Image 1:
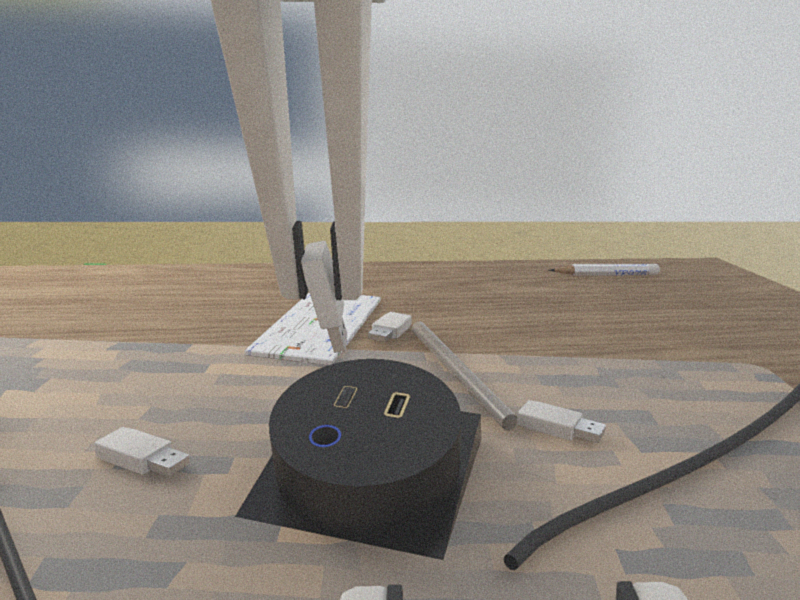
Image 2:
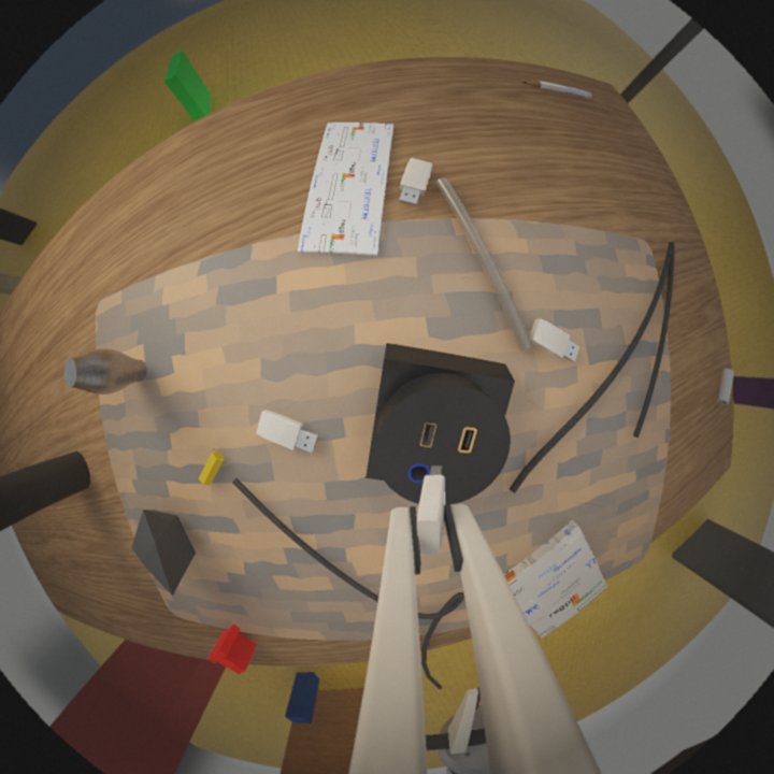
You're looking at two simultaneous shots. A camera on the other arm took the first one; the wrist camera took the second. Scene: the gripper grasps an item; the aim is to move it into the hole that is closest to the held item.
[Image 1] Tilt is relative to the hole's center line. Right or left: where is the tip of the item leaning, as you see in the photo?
right
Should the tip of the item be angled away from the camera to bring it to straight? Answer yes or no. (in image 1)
yes
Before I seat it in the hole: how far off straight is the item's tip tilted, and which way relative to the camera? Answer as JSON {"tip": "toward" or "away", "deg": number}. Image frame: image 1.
{"tip": "toward", "deg": 4}
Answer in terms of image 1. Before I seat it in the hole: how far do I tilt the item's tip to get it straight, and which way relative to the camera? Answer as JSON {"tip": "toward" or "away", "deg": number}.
{"tip": "away", "deg": 4}
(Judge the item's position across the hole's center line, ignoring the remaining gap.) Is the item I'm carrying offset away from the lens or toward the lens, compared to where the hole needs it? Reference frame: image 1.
It's offset toward the lens.
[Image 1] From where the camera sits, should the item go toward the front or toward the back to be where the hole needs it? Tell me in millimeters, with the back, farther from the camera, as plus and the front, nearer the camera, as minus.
+6.2 mm
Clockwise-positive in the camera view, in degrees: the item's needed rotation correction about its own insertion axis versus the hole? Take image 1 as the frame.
15°
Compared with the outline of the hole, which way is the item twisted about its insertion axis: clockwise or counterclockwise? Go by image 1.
It's twisted counterclockwise.
